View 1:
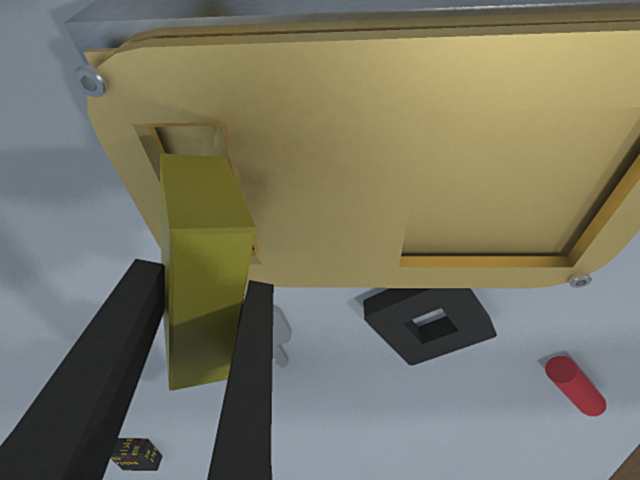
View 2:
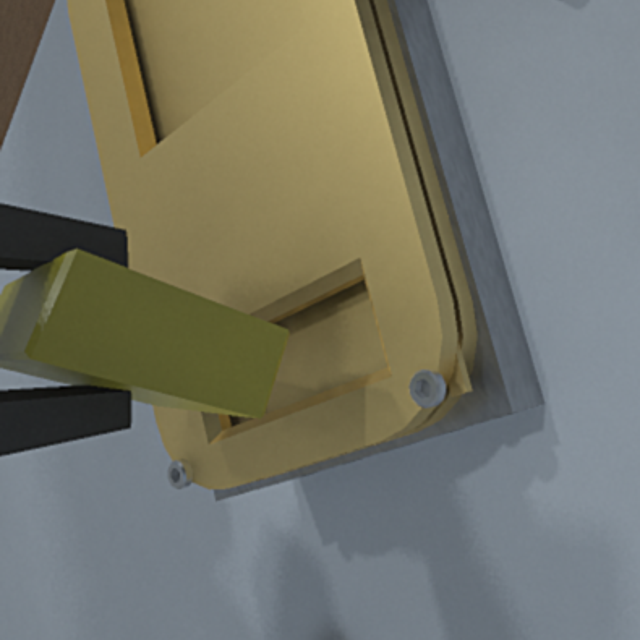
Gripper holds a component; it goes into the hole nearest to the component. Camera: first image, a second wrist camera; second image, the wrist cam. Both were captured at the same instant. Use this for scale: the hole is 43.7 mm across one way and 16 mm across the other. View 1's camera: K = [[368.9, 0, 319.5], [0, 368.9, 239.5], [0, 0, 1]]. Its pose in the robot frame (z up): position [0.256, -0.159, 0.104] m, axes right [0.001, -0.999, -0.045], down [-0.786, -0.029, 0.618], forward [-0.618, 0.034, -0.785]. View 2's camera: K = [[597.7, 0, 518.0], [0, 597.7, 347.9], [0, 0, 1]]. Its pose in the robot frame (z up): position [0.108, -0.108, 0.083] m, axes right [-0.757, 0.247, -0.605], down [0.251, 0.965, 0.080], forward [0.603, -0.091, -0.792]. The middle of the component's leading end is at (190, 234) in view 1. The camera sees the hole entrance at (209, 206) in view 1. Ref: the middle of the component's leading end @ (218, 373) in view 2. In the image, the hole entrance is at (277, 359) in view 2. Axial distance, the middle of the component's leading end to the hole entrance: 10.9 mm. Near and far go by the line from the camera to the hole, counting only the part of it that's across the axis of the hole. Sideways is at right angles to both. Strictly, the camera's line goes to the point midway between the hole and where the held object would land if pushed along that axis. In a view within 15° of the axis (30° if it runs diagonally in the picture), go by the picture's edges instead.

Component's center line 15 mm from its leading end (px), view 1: (198, 277)
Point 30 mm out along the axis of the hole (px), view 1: (174, 308)
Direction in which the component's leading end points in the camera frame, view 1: [-0.37, -0.59, 0.72]
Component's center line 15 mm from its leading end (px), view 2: (116, 343)
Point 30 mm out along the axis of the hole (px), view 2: (91, 370)
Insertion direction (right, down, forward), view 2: [0.47, -0.03, 0.88]
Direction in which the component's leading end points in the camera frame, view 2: [0.63, 0.32, 0.70]
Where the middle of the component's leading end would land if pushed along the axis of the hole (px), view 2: (274, 369)
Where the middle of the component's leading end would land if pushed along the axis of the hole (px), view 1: (202, 203)
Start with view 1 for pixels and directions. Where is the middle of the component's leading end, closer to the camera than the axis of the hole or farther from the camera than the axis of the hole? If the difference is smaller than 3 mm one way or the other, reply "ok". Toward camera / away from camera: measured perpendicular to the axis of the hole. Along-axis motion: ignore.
ok
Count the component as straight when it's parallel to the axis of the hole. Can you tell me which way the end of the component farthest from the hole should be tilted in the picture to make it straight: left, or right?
Left
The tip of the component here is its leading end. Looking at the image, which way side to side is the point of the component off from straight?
Left
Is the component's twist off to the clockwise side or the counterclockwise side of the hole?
clockwise
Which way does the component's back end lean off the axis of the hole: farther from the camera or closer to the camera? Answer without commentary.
Closer
